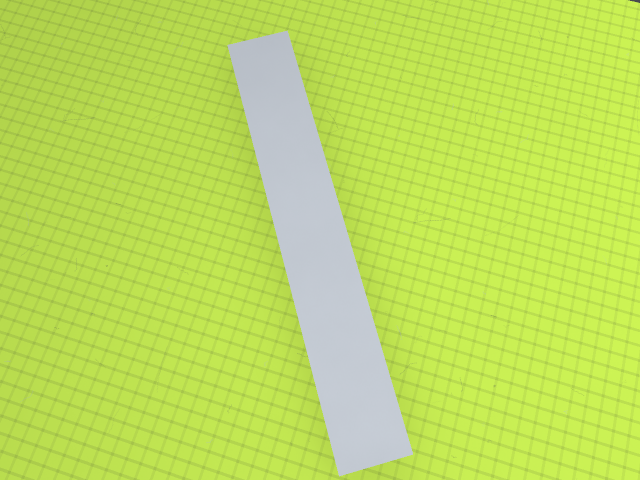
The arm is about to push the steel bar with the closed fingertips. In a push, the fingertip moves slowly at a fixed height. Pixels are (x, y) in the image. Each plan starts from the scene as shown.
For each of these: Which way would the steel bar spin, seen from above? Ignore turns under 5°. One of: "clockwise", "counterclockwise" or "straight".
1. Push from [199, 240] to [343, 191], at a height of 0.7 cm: clockwise
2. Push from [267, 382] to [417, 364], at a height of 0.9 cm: counterclockwise
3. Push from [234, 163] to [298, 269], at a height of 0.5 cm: straight
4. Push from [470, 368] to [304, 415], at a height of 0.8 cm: clockwise
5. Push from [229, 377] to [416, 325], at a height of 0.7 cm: counterclockwise
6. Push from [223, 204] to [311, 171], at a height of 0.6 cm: clockwise
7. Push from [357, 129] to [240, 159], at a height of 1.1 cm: counterclockwise
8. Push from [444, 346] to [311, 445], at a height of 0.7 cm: clockwise
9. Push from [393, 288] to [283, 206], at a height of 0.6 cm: straight
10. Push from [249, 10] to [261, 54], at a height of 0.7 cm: straight
